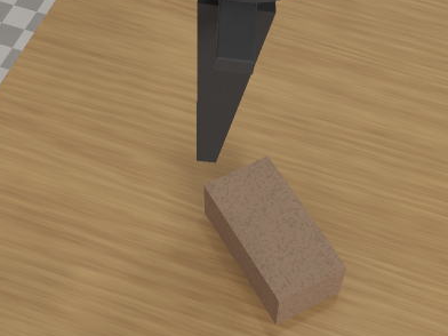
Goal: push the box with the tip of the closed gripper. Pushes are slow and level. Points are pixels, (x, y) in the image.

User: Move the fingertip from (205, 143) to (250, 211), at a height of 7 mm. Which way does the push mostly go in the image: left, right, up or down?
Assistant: down

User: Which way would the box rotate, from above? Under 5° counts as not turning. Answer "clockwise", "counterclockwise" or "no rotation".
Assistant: no rotation
